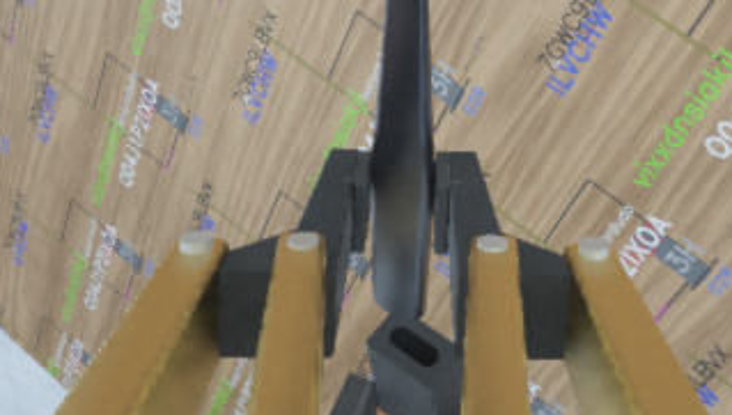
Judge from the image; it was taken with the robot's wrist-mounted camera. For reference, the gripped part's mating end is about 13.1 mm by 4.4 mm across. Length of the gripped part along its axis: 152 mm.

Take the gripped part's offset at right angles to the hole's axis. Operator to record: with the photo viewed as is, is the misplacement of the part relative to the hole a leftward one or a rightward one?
Leftward

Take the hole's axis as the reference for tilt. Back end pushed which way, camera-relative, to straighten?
Away from the camera.

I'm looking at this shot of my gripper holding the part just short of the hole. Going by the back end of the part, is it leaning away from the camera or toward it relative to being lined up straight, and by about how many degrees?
Toward the camera, 5°

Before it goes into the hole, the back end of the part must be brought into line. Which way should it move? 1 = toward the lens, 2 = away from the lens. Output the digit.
2

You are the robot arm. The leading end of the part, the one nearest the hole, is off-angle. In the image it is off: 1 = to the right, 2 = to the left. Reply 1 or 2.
2

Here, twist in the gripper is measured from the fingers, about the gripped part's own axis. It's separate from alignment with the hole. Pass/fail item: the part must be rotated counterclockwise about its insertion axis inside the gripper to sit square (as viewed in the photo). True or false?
True

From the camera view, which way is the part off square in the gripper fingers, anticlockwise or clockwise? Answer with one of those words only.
clockwise

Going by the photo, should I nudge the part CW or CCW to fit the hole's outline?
Nudge it 15° CW.

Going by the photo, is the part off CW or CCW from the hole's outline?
It's off 15° CCW.

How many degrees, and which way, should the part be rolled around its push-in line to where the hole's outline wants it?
15° clockwise.

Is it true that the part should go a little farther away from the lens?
No

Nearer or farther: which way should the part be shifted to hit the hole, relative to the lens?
Nearer

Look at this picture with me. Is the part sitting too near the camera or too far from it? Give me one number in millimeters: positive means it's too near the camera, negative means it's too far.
-1.1 mm
